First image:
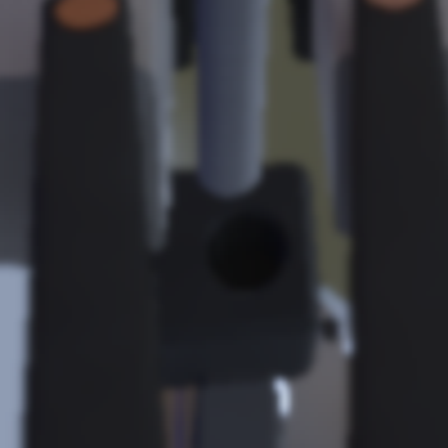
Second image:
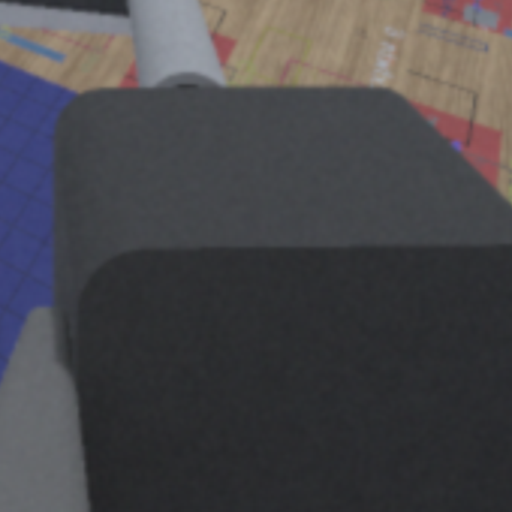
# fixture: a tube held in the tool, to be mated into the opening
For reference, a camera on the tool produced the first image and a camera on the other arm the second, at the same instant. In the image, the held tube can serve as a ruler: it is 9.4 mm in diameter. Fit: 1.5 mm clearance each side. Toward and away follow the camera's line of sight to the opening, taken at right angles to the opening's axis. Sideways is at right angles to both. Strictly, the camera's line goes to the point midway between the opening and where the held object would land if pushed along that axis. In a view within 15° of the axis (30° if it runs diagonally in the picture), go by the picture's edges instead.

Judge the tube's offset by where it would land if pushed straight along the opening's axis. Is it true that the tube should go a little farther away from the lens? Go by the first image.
No
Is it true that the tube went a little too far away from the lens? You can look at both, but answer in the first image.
Yes
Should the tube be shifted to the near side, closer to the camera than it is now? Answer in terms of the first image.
Yes
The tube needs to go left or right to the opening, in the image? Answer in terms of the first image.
Right
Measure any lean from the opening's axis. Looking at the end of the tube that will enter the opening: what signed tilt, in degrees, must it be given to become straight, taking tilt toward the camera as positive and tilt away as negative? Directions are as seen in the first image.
-6°
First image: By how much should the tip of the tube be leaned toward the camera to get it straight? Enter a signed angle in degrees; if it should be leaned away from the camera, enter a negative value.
-6°
